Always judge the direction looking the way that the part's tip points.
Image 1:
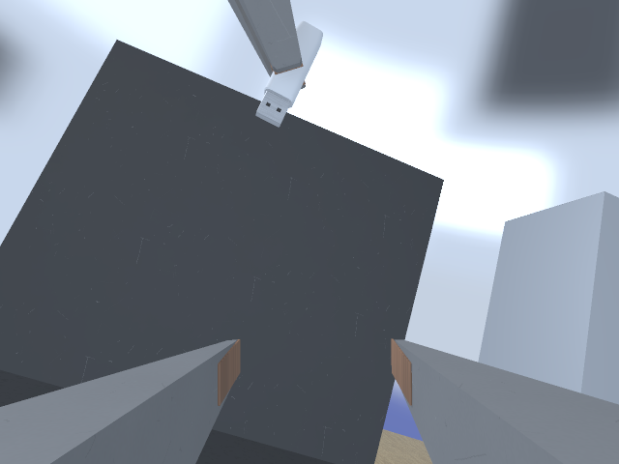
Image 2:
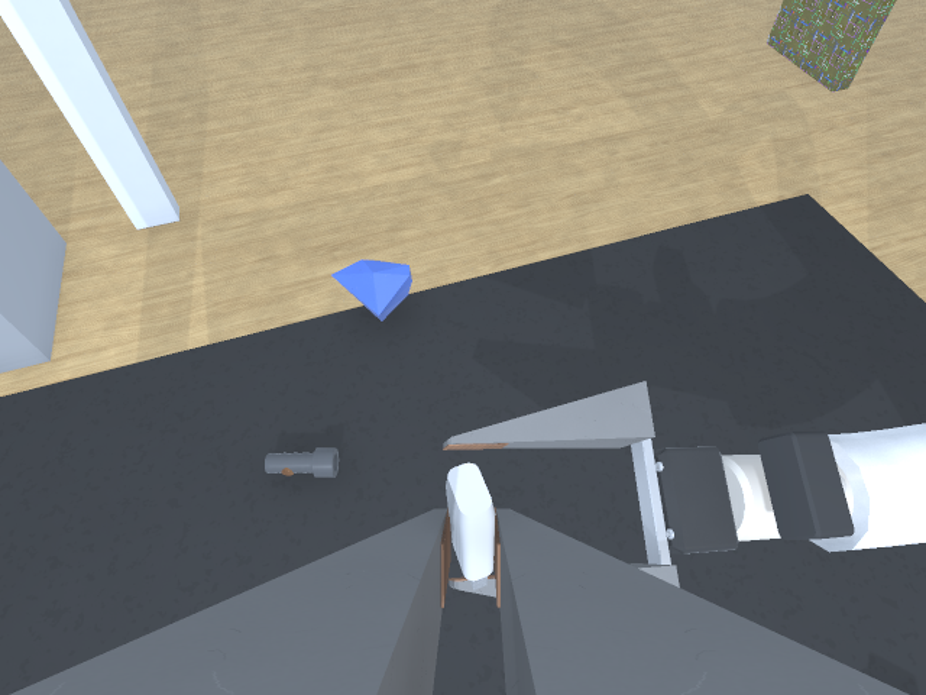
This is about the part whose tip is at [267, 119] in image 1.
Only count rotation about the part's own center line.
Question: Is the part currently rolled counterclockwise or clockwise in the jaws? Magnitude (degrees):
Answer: 21° counterclockwise
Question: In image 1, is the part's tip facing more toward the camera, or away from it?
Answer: Toward
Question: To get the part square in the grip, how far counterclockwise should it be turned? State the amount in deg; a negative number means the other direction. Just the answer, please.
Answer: -21
